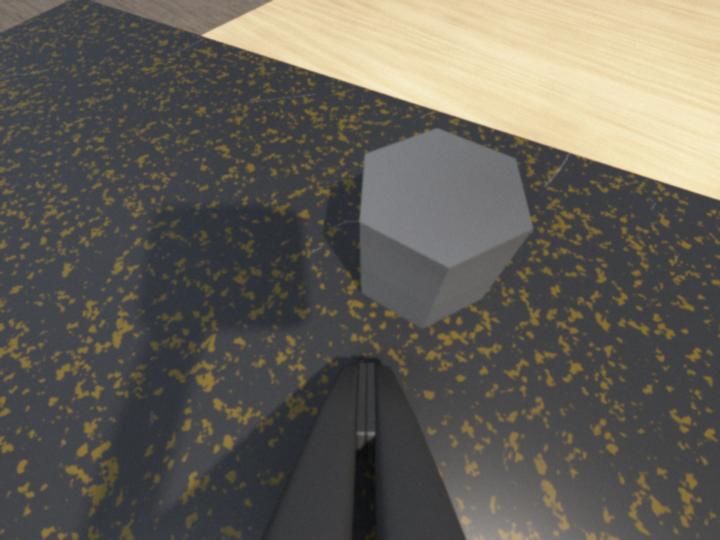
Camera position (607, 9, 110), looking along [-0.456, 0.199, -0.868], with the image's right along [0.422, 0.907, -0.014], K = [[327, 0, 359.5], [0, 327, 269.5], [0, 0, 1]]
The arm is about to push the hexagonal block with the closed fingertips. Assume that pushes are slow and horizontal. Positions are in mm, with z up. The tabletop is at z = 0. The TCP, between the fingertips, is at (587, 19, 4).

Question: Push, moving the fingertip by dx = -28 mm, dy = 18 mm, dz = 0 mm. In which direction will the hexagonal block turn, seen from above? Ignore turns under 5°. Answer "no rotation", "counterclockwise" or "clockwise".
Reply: clockwise
